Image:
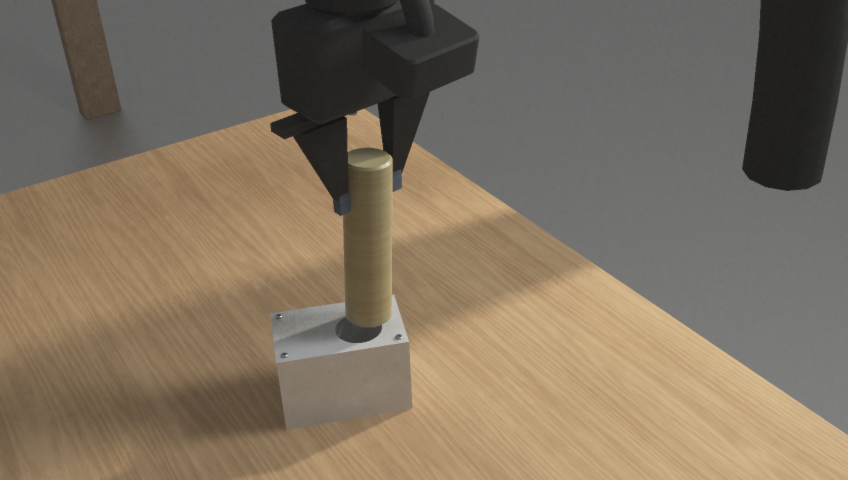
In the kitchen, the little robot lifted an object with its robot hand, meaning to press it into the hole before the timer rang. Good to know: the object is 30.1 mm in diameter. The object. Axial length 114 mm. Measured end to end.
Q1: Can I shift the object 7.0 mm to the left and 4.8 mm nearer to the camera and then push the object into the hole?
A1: No. Tilt the object's top 3.3 degrees to the left and 2.2 degrees nearer to the camera, pivoting on its tip. Then make that move, and slide it straight in.
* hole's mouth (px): (358, 328)
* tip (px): (368, 315)
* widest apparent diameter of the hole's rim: 47 px
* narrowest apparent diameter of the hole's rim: 29 px
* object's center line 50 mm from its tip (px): (367, 249)
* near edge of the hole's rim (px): (359, 343)
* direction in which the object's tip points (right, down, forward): [-0.02, 0.86, 0.51]
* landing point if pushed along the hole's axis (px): (369, 322)
